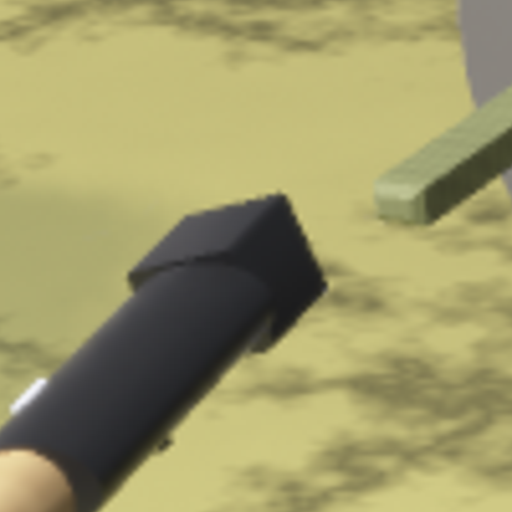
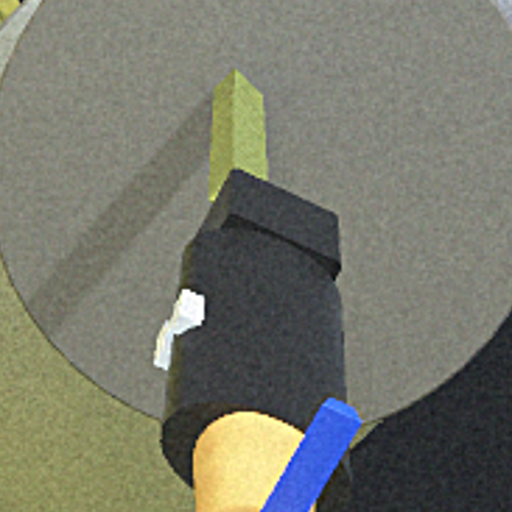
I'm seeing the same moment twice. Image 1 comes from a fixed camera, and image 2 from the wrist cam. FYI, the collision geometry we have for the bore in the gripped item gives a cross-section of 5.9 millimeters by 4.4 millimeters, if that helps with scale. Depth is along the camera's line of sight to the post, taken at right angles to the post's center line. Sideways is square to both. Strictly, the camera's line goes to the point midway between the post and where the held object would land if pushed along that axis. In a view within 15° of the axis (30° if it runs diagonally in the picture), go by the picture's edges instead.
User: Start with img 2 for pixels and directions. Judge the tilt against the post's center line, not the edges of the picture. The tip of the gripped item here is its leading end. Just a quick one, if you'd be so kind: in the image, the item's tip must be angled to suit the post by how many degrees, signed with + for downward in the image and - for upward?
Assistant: +7°
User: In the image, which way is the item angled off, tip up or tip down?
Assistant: Tip up
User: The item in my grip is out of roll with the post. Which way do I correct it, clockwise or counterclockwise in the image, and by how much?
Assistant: Clockwise, by 18°.
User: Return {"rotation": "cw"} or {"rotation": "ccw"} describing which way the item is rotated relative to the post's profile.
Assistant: {"rotation": "ccw"}
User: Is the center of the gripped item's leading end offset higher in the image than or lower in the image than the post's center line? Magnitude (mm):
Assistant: Higher, 3.6 mm
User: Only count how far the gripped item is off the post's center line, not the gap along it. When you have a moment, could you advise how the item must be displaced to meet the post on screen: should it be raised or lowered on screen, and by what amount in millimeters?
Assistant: Lowered, 3.6 mm
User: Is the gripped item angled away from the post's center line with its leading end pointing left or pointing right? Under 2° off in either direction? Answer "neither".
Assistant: neither
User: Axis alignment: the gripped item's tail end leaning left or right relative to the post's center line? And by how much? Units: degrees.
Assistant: Left, 1°
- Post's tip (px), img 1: [395, 207]
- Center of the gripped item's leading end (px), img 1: [256, 251]
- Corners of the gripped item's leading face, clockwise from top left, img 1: [181, 214], [286, 189], [332, 288], [227, 312]
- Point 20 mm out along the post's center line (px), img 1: [288, 282]
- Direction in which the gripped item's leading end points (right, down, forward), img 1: [0.50, -0.42, 0.76]
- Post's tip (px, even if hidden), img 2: [238, 206]
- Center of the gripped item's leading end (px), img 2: [263, 233]
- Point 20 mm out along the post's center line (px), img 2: [238, 257]
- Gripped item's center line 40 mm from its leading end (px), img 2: [257, 428]
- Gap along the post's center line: 23.8 mm
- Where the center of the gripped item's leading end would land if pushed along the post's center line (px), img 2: [261, 174]
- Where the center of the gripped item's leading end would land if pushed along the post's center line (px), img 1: [384, 164]
